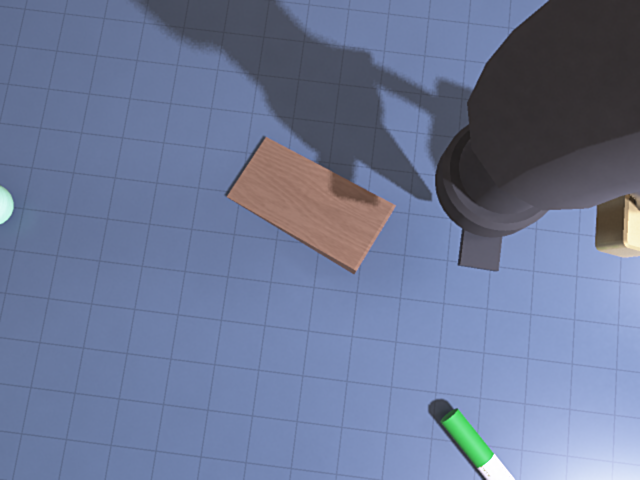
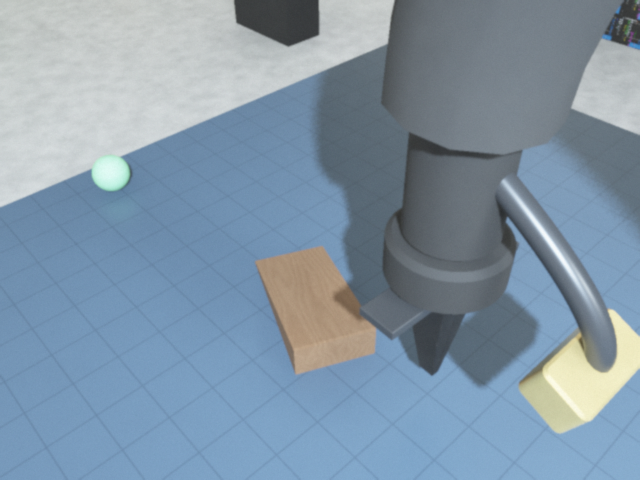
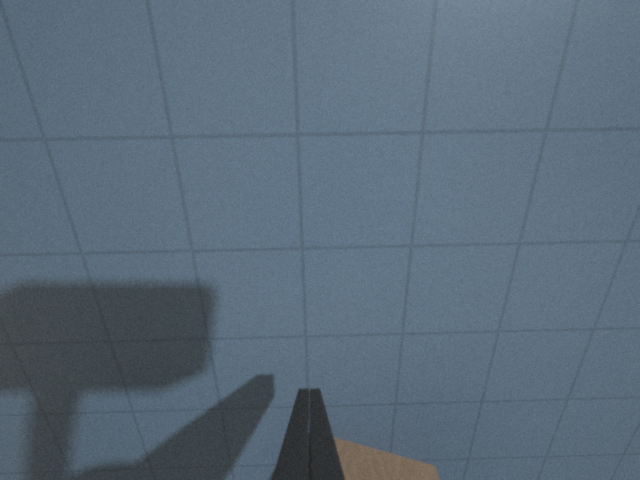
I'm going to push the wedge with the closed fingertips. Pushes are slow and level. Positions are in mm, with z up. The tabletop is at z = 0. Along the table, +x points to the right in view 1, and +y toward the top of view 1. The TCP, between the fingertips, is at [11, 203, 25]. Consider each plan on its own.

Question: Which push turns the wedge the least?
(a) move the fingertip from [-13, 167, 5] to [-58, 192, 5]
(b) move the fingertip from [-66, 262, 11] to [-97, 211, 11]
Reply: (a)

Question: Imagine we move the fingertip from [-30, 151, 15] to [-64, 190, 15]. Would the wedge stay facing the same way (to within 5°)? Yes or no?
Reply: Yes

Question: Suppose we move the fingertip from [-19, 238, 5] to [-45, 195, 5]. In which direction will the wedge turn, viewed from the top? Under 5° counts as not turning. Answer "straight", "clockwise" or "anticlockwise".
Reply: clockwise

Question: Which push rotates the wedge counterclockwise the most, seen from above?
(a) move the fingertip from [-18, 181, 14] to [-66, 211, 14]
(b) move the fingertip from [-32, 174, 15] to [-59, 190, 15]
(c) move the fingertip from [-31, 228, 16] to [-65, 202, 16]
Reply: (a)

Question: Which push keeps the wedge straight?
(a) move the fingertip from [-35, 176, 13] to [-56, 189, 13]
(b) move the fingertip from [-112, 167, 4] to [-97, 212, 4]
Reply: (a)

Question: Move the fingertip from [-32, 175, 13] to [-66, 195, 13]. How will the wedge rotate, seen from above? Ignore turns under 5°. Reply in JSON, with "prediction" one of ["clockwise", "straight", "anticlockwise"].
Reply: {"prediction": "straight"}
